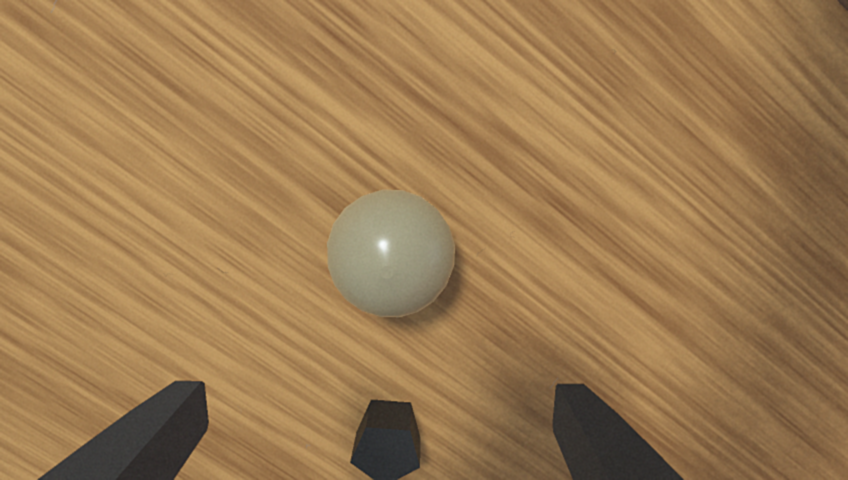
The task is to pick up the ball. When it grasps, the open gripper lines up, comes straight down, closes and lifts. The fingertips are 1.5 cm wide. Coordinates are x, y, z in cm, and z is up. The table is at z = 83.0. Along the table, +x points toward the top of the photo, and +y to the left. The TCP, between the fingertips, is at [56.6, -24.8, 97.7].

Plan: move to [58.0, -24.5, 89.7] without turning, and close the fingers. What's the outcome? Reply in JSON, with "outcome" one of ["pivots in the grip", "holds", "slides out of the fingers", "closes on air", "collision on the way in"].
{"outcome": "closes on air"}
